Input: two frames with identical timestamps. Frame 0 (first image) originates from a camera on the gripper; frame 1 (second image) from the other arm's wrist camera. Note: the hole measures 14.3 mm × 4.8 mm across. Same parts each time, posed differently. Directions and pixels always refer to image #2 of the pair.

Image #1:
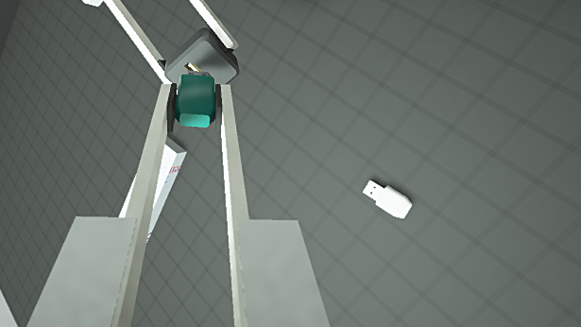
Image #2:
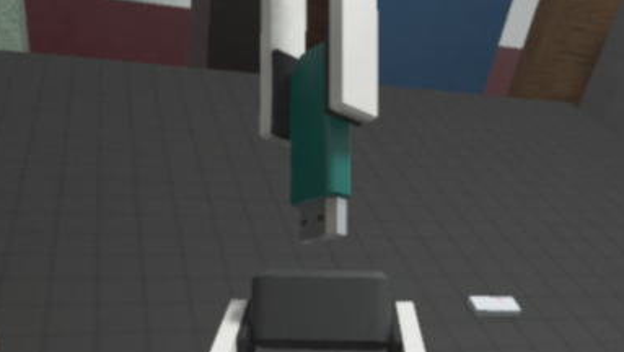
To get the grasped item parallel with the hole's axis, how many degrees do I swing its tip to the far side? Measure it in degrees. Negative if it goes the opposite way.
-3

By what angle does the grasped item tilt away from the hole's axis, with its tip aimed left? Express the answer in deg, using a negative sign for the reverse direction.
-1
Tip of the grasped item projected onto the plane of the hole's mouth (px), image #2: x=318, y=277

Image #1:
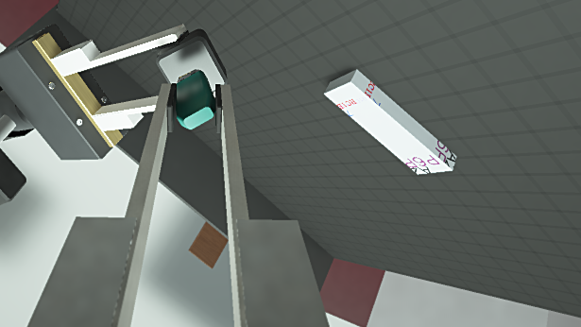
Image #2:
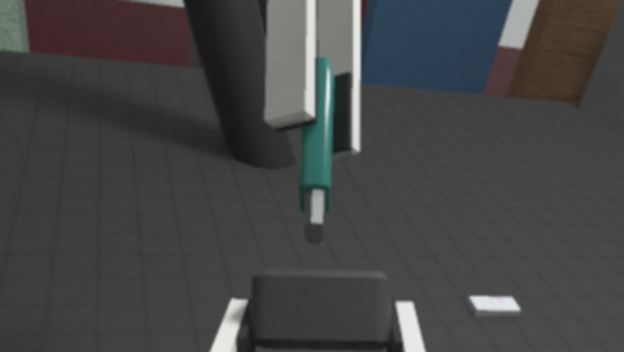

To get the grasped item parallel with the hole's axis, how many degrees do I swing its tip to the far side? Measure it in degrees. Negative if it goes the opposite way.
7

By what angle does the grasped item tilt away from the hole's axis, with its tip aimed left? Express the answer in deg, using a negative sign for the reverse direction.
1
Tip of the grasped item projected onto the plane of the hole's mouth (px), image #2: x=312, y=280

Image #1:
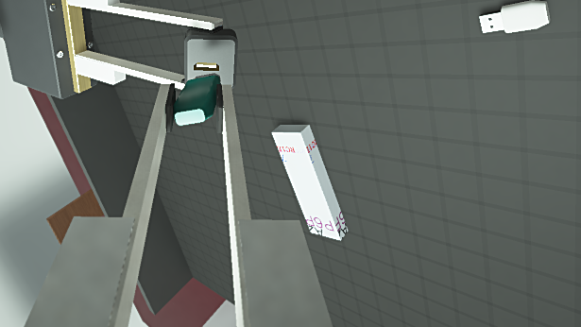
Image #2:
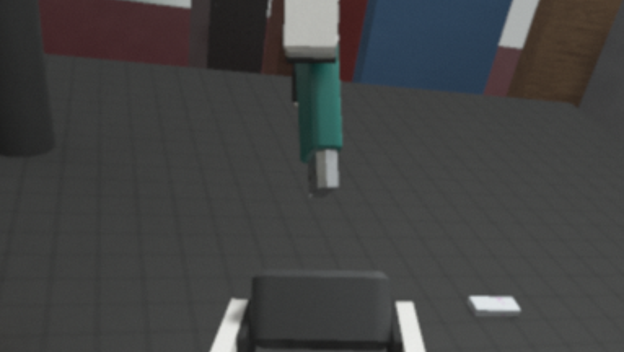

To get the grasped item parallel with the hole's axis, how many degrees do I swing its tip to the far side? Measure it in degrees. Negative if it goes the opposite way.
-8

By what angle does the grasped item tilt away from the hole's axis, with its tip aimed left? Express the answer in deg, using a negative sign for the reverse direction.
-4
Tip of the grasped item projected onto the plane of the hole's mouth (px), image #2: x=320, y=279

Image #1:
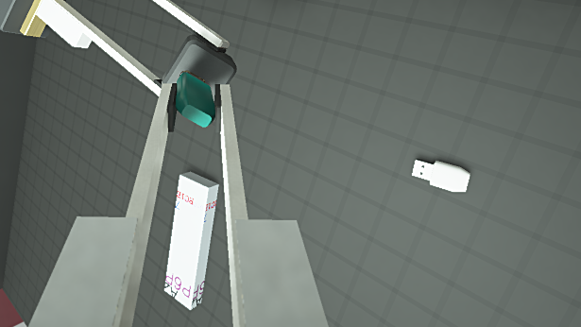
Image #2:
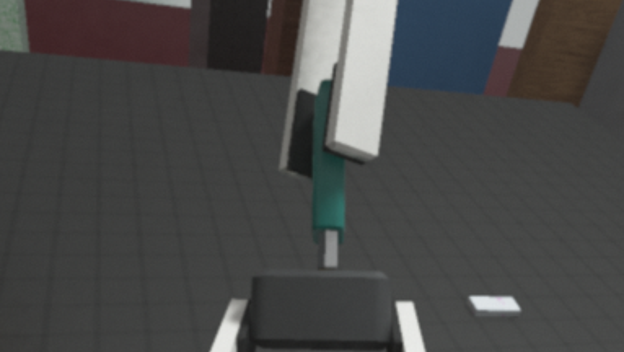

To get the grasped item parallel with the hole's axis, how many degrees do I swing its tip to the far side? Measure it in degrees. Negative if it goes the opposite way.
0

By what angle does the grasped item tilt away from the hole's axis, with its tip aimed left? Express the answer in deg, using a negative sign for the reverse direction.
0
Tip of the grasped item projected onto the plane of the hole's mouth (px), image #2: x=327, y=279

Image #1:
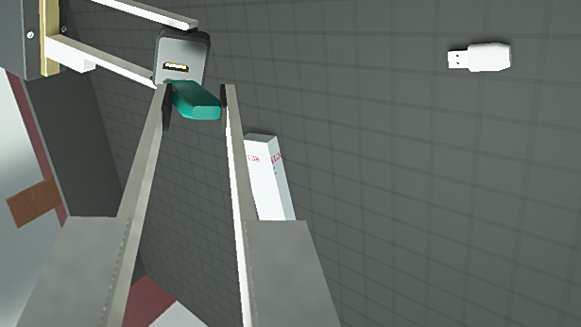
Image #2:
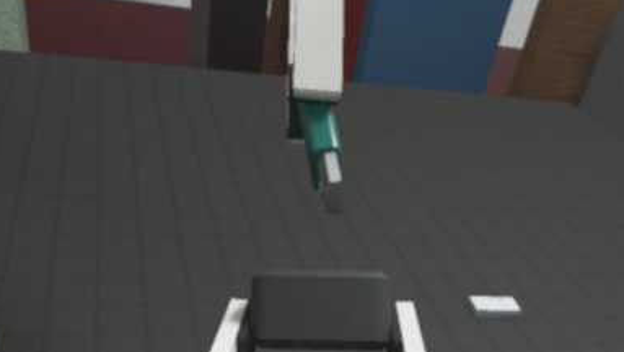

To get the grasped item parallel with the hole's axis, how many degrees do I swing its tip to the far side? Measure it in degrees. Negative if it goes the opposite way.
19

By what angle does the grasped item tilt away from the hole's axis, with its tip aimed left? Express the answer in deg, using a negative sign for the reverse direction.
-10
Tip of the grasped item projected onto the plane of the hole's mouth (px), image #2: x=331, y=280

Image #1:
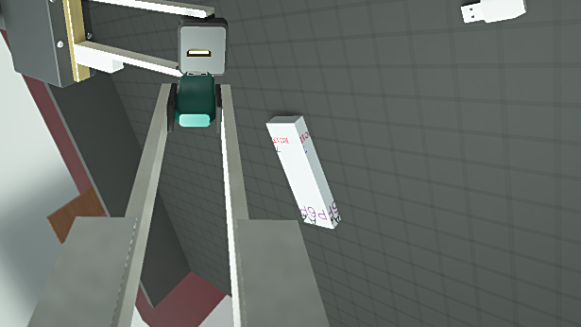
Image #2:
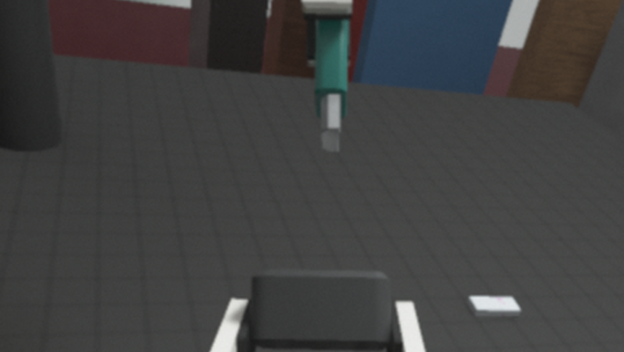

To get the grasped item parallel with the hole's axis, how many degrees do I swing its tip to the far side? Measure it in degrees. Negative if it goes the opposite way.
0

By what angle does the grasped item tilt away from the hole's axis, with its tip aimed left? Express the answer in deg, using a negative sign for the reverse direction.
0
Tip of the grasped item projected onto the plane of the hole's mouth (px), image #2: x=327, y=279
